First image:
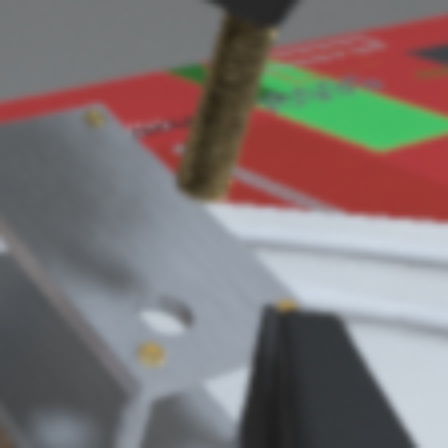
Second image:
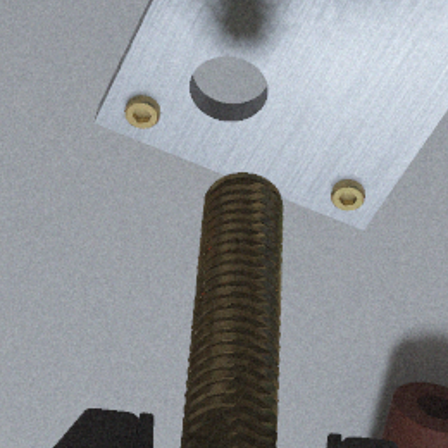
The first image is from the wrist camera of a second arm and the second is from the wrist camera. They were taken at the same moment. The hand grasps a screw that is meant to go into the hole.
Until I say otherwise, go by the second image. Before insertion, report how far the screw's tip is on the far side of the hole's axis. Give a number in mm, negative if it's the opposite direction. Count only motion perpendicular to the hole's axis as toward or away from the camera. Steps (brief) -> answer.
The second image: tip at x=243, y=201, hole at x=228, y=89
The first image: tip at x=199, y=188, hole at x=164, y=313
Let g be the gap along the axis, d the offset away from the second image's camera, and s the offset to the right in the second image
s ≈ 3.8 mm
In the second image it looks 13.4 mm out along the axis: 0.57 g + 0.82 d - 0.01 s = 13.4
In the first image it looks 22.8 mm out along the axis: 0.78 g - 0.26 d + 0.56 s = 22.8
Solving: g = 26.0 mm, d = -1.7 mm
Answer: -1.7
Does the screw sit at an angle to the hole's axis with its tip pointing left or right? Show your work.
Tip at x=243, y=201
30 mm back along its center line: x=232, y=382
If it were straight, that would be at x=223, y=381
The difference has a component of 9.0 px right
At about 9.46 px/mm, that's 9.0 / 9.46 = 1.0 mm
Its rear end leans asin(1.0 / 30) = 2° that way, so its tip points left
Answer: left
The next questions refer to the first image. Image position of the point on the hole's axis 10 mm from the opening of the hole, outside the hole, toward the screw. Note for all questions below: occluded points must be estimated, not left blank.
x=175, y=270
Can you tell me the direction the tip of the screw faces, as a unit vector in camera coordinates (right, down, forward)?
[-0.22, 0.88, 0.42]
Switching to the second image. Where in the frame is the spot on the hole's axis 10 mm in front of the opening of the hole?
x=222, y=131
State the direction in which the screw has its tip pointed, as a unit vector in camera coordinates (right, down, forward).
[0.03, -0.61, 0.79]
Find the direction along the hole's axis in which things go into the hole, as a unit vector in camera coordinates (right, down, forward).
[0.06, -0.61, 0.79]
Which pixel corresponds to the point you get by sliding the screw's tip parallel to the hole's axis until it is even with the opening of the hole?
x=256, y=83
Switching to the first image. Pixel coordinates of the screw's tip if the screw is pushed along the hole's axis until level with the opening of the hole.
x=168, y=299
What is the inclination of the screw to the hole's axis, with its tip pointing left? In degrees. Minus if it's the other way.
1
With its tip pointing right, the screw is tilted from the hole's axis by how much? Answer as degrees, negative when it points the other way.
-1
